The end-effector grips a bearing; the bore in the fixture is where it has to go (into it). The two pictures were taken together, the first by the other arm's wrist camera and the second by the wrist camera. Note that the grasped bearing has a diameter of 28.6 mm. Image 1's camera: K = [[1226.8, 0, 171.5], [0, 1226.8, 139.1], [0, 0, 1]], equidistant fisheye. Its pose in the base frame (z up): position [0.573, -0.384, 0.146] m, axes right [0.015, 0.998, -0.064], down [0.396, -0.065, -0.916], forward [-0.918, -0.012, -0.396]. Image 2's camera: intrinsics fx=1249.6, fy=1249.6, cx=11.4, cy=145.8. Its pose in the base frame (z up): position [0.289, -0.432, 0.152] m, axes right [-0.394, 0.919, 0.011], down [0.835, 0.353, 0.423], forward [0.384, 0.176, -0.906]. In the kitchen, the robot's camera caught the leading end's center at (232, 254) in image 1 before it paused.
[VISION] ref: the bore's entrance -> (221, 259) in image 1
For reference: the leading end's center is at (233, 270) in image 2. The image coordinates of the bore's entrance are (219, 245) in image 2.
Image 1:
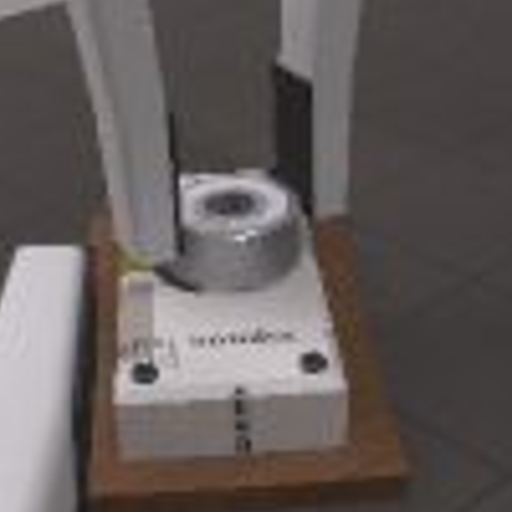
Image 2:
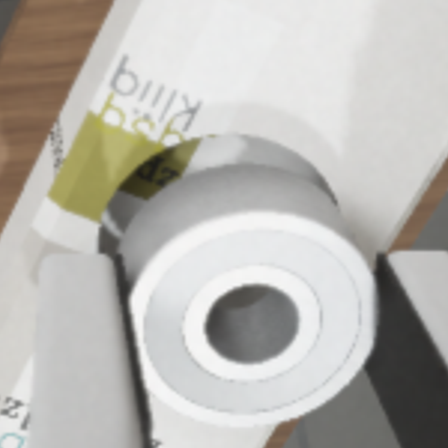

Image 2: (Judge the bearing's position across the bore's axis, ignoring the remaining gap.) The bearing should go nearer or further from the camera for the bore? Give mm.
Nearer, 3 mm.
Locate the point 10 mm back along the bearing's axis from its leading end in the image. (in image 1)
(230, 211)
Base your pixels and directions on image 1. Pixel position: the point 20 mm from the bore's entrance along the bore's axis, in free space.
(216, 173)
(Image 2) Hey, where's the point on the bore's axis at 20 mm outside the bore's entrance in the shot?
(249, 338)
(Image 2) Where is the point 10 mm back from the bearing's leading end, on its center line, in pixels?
(249, 316)
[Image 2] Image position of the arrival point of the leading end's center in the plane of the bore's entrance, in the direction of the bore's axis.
(231, 262)
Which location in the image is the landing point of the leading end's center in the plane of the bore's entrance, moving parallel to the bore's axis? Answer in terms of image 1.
(233, 261)
